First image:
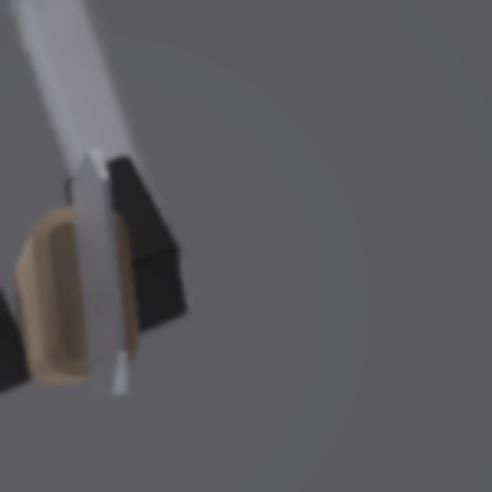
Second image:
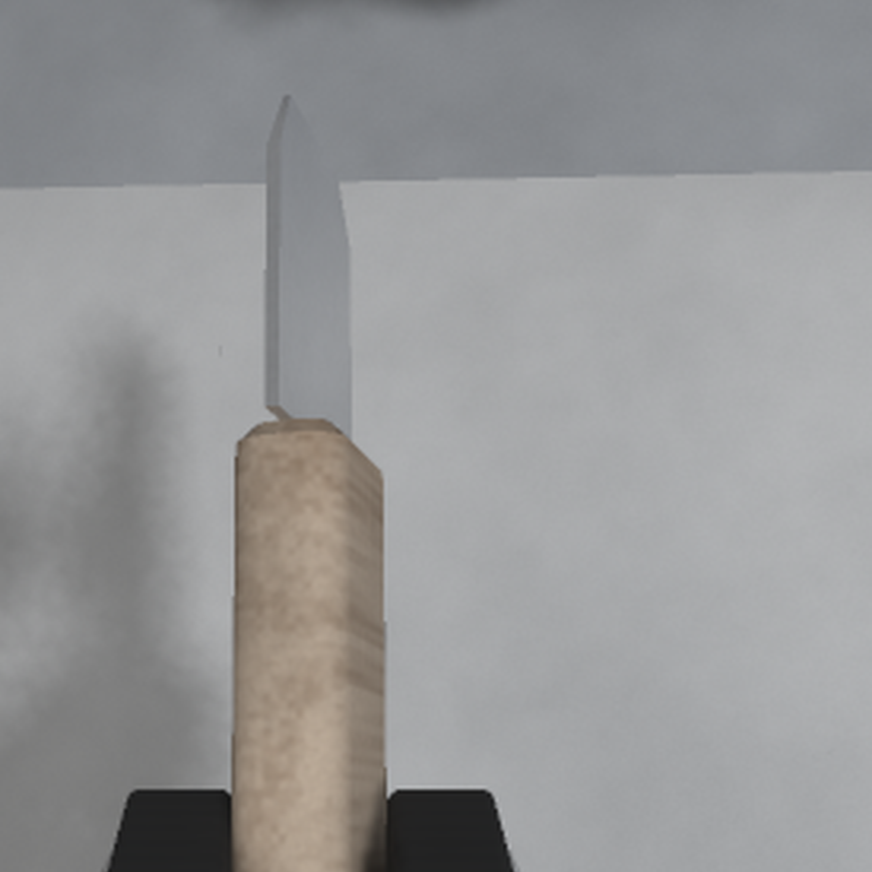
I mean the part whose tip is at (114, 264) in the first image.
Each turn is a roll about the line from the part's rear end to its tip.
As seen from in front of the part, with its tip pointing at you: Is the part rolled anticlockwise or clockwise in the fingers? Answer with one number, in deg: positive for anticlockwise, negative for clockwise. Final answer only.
-17
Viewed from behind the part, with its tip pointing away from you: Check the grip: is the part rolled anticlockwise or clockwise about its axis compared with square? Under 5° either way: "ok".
anticlockwise
